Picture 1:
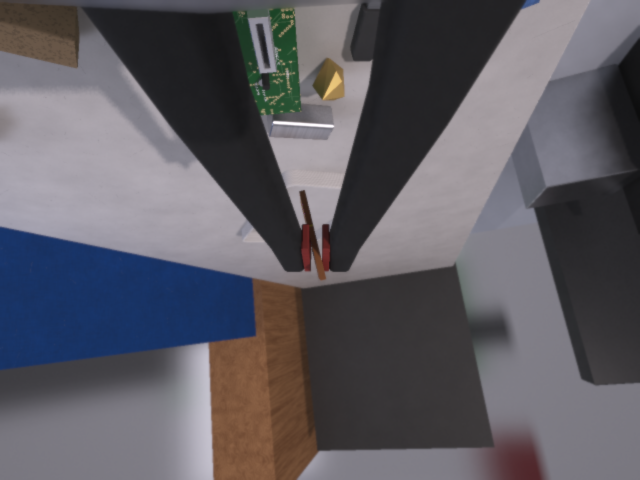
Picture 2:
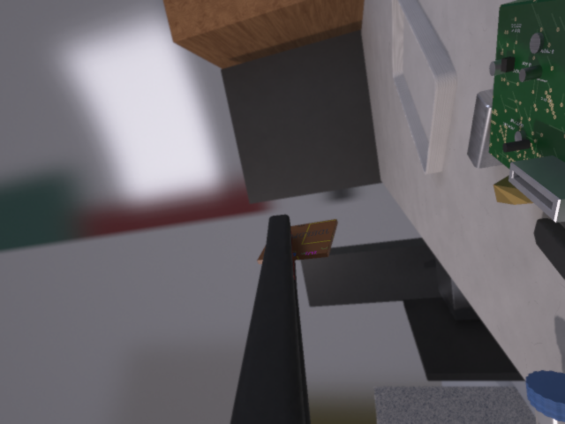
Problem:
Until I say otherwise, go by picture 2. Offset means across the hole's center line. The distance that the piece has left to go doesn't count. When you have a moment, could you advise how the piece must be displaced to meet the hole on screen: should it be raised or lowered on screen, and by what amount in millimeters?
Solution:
Raised, 8.1 mm
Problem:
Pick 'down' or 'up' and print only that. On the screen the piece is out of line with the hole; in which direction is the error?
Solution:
down
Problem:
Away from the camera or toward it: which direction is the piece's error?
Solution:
Away from the camera.
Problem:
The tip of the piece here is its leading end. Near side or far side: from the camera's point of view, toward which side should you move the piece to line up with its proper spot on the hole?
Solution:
Near side
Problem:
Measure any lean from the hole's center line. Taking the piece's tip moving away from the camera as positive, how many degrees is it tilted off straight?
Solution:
-12°
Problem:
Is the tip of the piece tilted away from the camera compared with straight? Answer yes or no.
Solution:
no
